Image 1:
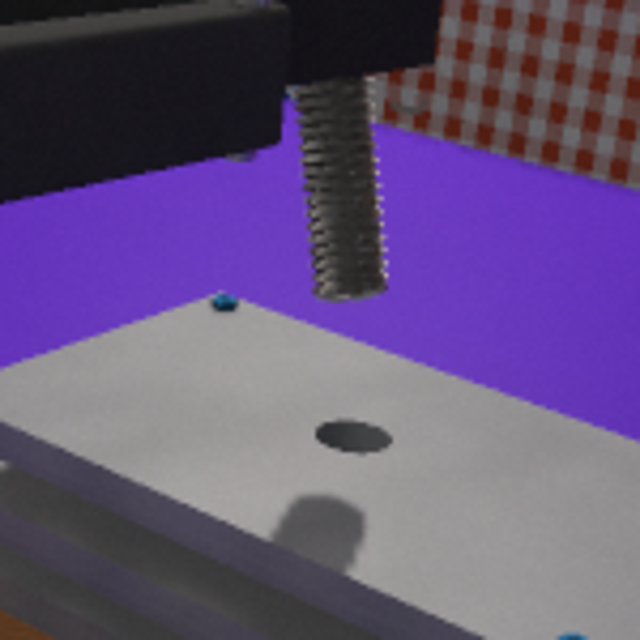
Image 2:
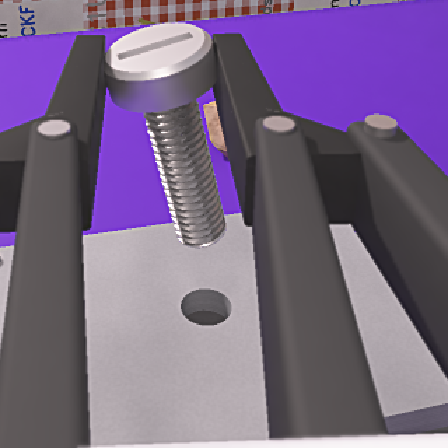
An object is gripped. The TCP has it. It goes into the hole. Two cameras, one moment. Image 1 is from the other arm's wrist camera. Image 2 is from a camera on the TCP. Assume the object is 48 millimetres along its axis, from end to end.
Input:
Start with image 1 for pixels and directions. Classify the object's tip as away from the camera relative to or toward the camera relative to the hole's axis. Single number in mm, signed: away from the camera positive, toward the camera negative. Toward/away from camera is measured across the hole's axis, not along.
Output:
-0.9

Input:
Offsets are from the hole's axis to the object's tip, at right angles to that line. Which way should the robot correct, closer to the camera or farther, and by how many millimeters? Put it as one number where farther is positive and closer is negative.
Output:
+0.9 mm
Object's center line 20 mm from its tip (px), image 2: (184, 160)
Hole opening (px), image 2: (206, 306)

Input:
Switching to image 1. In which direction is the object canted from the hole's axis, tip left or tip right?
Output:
Right

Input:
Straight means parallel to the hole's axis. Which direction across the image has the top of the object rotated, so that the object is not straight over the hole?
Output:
Left
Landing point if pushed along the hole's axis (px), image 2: (200, 315)
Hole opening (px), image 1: (353, 436)
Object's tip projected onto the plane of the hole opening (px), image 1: (333, 436)
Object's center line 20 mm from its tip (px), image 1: (338, 159)
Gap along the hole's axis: 24.1 mm
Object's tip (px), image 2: (201, 230)
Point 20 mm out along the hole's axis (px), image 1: (368, 318)
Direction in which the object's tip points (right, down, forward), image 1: [0.12, 0.90, 0.42]
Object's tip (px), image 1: (350, 292)

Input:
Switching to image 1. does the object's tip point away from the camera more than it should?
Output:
no

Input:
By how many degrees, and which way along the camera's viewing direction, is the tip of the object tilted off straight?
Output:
5.6° toward the camera
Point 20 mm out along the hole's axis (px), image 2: (207, 238)
